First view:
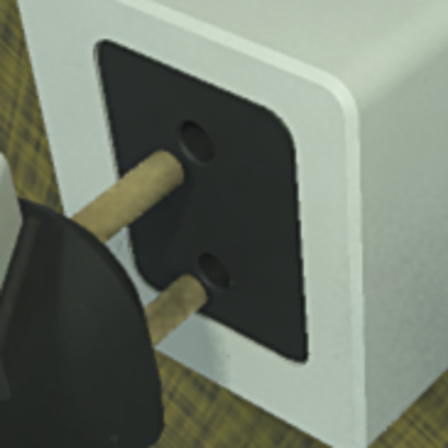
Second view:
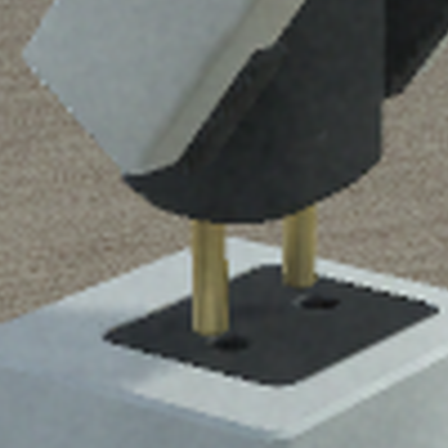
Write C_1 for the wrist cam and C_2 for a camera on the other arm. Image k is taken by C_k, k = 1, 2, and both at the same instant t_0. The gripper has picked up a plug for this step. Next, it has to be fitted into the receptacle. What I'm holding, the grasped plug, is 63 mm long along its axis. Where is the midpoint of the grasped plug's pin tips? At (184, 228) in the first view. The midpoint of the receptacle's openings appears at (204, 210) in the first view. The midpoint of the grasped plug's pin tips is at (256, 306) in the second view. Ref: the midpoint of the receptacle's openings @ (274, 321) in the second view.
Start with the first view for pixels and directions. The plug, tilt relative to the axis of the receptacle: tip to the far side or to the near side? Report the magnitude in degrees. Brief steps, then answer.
If it were straight, the plug would be seen about 58° from end-on
It's seen about 60° from end-on
Its back end leans 60 - 58 = 2° to the far side, so its tip points to the near side
Final answer: Near side, 2 deg

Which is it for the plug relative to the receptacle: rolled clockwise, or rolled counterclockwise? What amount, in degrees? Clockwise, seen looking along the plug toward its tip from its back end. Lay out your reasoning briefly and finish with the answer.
Across its tip, its midline runs from (171, 222) to (197, 235)
Matched to the receptacle, that would run from (171, 222) to (197, 235)
So it's rolled about 0°
Final answer: 0 deg

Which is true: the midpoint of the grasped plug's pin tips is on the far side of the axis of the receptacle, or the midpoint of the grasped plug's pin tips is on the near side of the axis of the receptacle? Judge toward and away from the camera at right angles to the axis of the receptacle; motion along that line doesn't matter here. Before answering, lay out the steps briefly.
The first view: tip at (184, 228), receptacle at (204, 210)
The second view: tip at (256, 306), receptacle at (274, 321)
Let g be the gap along the axis, d the offset away from the first view's camera, and s the offset downward in the first view
s ≈ 0.3 mm
In the first view it looks 3.2 mm out along the axis: 0.83 g + 0.55 d = 3.2
In the second view it looks -2.2 mm across the axis (right is positive): -0.98 d + 0.18 s = -2.2
Solving: g = 2.3 mm, d = 2.3 mm
Final answer: Far side

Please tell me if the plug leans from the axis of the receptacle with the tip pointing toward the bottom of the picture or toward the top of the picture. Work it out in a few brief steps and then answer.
Tip at (184, 228)
20 mm back along its center line: (64, 327)
If it were straight, that would be at (61, 320)
The difference has a component of 7.8 px toward the bottom of the picture
At about 9.21 px/mm, that's 7.8 / 9.21 = 0.8 mm
Its back end leans asin(0.8 / 20) = 2° that way, so its tip points toward the top of the picture
Final answer: Up

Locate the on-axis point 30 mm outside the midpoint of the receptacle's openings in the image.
(13, 351)

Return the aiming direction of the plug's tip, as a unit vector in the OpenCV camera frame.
[0.58, -0.61, 0.53]

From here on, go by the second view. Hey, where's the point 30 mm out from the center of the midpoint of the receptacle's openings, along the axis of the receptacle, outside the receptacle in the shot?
(276, 95)

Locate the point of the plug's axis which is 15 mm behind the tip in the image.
(254, 196)

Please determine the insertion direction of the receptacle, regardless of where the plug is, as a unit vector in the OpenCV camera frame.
[-0.05, 0.93, 0.37]

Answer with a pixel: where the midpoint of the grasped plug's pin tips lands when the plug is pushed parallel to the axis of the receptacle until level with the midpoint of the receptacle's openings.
(256, 323)

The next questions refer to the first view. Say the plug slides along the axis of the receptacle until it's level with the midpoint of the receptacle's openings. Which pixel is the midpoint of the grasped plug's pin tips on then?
(197, 219)

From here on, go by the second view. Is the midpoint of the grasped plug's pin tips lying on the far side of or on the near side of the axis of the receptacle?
Near side

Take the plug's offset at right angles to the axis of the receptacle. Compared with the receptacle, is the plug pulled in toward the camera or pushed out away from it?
Pulled in
